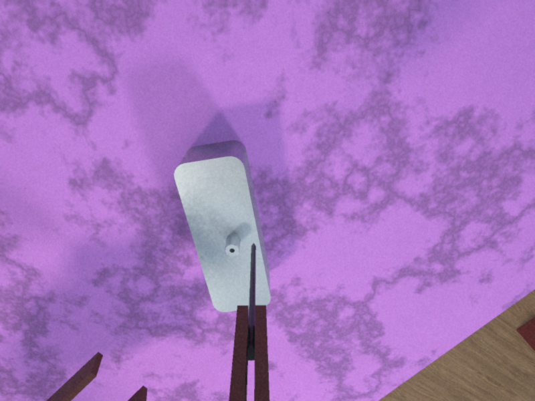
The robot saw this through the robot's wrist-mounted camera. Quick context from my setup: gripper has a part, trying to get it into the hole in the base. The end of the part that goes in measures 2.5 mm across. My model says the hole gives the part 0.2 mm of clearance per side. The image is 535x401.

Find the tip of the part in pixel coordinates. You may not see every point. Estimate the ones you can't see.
(253, 243)
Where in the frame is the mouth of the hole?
(232, 250)
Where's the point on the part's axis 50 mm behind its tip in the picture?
(252, 303)
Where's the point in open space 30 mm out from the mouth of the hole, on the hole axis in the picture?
(227, 286)
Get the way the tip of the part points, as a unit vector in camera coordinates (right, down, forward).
[-0.03, -0.36, 0.93]
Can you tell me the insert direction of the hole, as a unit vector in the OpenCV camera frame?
[-0.02, -0.44, 0.90]
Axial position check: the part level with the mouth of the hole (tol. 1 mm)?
No
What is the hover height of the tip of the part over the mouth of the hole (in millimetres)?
6.5 mm
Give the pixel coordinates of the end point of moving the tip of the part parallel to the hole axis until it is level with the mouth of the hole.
(253, 236)
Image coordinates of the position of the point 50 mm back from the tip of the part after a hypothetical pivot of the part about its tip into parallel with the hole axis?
(251, 312)
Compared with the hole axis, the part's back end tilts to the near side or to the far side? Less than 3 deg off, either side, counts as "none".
Near side
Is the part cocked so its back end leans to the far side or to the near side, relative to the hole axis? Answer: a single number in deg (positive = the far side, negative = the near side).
-5
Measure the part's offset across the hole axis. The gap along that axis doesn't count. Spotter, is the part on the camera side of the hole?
Yes
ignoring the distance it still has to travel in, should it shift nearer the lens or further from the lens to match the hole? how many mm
further from the lens, 10.2 mm
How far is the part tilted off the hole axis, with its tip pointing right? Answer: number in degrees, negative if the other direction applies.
0
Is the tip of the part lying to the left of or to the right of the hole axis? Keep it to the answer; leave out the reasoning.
Right
